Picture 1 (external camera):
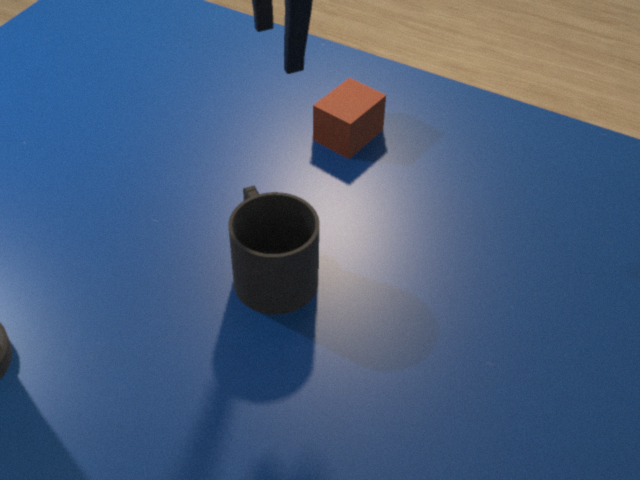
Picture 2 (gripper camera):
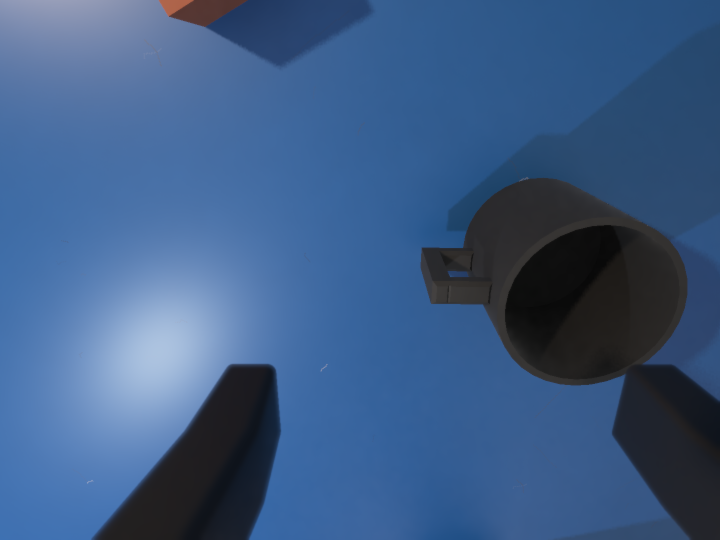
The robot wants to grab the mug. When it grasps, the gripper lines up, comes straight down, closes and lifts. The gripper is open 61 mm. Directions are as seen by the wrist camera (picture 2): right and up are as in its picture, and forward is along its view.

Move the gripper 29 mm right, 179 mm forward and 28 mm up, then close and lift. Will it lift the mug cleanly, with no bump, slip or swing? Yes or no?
Yes
